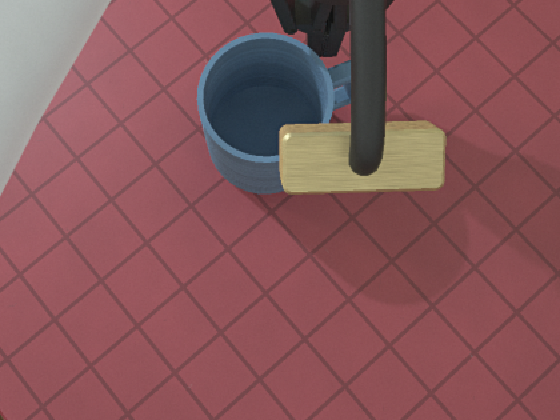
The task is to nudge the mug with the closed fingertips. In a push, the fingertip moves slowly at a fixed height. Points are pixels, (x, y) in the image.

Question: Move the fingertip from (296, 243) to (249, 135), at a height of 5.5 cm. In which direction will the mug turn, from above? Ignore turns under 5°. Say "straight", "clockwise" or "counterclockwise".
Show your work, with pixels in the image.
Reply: In the image, it goes mostly up.
The center of mass is at (273, 118). Projected to the push's height, it's at (274, 109).
The push's line passes left of the center of mass.
Pushing up, left of the center of mass, turns it clockwise.
Answer: clockwise
